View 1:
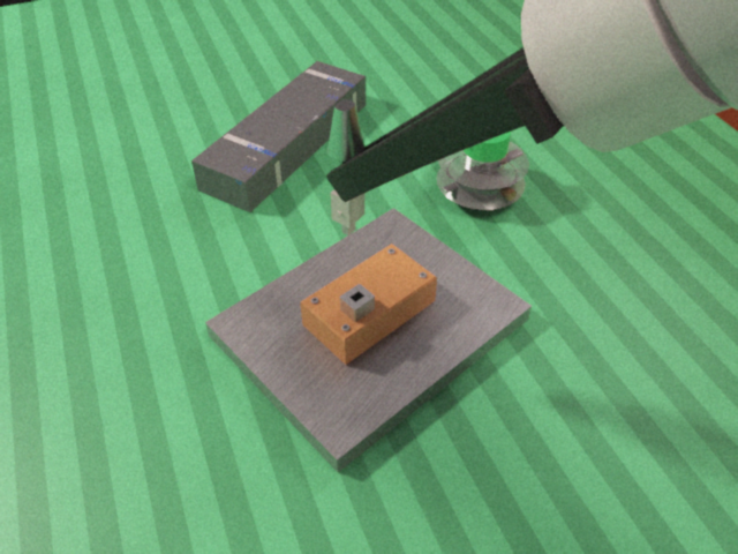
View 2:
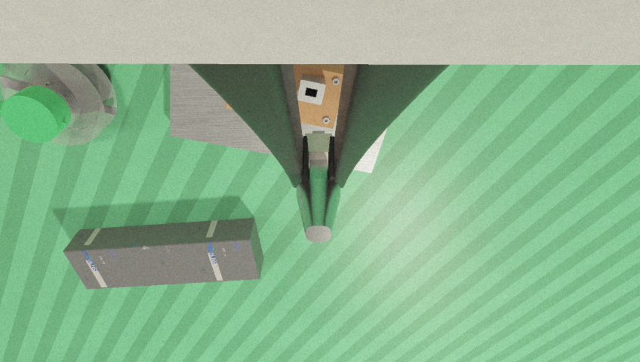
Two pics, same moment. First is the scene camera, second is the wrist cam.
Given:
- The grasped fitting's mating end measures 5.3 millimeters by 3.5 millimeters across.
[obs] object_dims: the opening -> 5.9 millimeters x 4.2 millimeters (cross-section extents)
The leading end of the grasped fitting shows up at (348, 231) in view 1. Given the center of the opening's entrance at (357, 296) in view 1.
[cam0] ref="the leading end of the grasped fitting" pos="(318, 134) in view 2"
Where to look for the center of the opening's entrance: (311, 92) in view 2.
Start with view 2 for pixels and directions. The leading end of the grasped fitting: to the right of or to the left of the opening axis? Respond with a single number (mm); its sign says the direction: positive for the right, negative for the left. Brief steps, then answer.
Tip at (318, 134), opening at (311, 92)
Gap along the axis ≈ 46.7 mm
Pushed straight in, it lands at (318, 93)
Its miss has a component of 7.5 px to the right
Scale that way ≈ 1.85 px/mm
Offset = 7.5 / 1.85 = 4.1 mm
So: +4.1

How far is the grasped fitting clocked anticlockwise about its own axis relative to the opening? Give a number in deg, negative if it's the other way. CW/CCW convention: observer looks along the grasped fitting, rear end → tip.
+12

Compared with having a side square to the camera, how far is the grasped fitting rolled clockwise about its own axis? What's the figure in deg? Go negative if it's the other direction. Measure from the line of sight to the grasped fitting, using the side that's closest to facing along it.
0

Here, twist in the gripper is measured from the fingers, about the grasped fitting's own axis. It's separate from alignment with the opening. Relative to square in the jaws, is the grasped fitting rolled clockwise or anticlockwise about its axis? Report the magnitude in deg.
0°
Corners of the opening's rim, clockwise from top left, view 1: (349, 297), (358, 291), (364, 295), (355, 301)
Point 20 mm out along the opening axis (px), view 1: (356, 268)
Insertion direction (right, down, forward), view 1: [0.01, 0.69, 0.72]
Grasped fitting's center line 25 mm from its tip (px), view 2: (318, 164)
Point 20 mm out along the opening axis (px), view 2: (310, 107)
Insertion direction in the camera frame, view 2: [0.00, -0.56, 0.83]
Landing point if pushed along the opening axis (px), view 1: (351, 300)
